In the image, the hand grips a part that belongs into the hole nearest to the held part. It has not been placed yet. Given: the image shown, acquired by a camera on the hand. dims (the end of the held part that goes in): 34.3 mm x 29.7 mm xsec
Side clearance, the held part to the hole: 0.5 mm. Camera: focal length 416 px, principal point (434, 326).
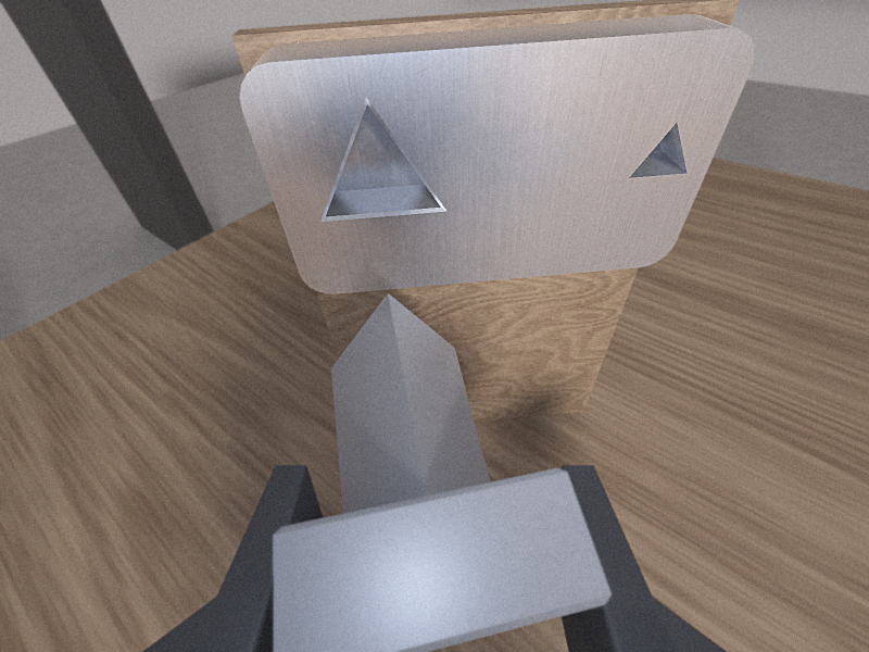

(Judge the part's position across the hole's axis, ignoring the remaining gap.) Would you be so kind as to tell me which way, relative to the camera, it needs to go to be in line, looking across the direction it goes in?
Toward the camera
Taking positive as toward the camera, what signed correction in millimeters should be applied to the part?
+21.2 mm
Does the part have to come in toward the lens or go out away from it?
in
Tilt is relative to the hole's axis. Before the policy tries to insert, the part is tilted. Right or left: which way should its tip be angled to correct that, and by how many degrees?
Right, 8 degrees
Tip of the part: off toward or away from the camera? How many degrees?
Toward, 12°
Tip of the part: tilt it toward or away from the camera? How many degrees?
Away, 12°
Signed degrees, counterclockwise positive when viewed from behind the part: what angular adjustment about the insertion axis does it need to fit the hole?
+3
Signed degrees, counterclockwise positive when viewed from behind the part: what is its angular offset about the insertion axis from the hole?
-3
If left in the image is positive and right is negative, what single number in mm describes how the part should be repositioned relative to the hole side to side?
+4.0 mm
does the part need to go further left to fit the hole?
yes
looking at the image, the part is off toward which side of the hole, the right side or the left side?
the right side
